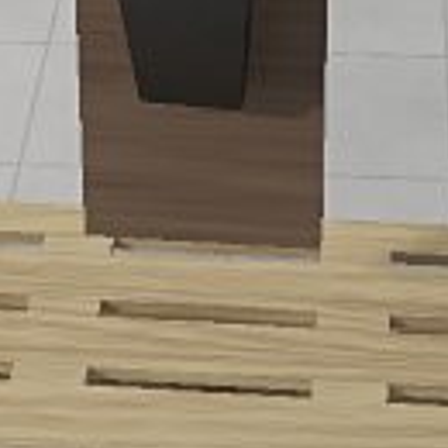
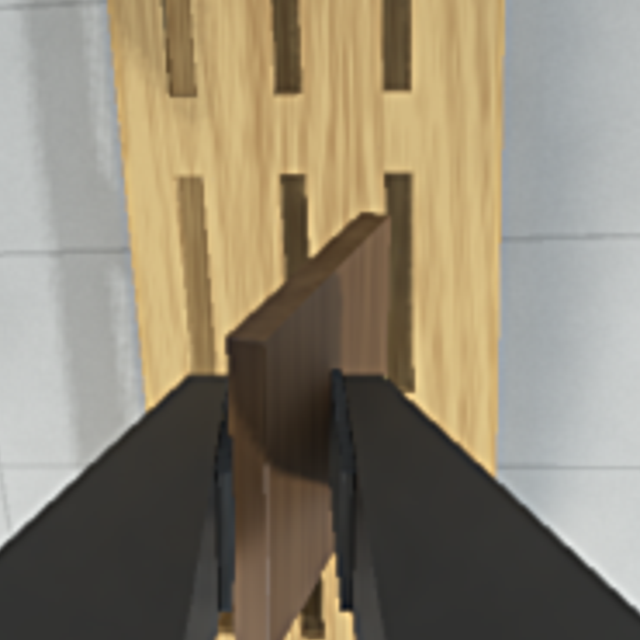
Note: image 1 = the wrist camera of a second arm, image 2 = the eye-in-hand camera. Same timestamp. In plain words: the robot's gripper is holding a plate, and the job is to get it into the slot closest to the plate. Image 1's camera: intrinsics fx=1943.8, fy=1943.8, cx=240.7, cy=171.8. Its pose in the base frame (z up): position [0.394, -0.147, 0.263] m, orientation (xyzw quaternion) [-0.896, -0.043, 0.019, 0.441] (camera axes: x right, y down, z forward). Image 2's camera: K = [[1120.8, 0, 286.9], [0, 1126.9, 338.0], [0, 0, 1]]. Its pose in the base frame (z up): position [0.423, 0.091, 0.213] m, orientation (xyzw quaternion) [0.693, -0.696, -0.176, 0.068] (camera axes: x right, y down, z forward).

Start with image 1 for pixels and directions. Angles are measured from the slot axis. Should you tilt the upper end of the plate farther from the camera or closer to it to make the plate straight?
closer
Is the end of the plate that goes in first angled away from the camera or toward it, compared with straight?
toward
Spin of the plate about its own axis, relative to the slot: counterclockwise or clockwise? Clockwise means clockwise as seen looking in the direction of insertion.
clockwise
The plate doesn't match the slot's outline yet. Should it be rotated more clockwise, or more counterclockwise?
It should be rotated more counterclockwise.
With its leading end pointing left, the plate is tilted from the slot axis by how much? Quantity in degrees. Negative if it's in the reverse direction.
0
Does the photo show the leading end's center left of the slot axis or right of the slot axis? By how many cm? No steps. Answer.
0.12 cm right
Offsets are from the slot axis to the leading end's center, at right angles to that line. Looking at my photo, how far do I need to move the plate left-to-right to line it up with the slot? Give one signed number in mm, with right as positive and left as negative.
-1.2 mm
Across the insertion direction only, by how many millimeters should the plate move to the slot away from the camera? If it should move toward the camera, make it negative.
-2.0 mm
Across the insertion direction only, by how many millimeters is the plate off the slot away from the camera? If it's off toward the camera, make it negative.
+2.0 mm
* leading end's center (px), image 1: x=203, y=237
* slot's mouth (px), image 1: x=198, y=382
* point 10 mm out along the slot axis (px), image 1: x=197, y=340
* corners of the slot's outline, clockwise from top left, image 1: x=87, y=365, x=312, y=378, x=311, y=398, x=83, y=385
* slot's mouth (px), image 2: x=399, y=285
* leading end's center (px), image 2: x=373, y=342
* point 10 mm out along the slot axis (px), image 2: x=396, y=303
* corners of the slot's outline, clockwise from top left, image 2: x=383, y=172, x=412, y=171, x=414, y=392, x=387, y=392
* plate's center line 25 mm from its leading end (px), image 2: x=322, y=410
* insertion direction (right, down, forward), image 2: [0.15, -0.34, 0.93]
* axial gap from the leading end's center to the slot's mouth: 3.16 cm
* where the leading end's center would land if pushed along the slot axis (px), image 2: x=387, y=280
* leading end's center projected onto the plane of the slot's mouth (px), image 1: x=204, y=374
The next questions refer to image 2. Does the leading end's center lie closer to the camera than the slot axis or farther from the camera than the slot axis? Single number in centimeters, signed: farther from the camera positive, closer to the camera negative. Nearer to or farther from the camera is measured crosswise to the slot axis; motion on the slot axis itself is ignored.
-0.05
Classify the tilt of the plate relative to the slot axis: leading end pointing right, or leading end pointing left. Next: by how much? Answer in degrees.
10° right
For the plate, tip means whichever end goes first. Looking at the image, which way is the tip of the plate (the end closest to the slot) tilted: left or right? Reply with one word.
right
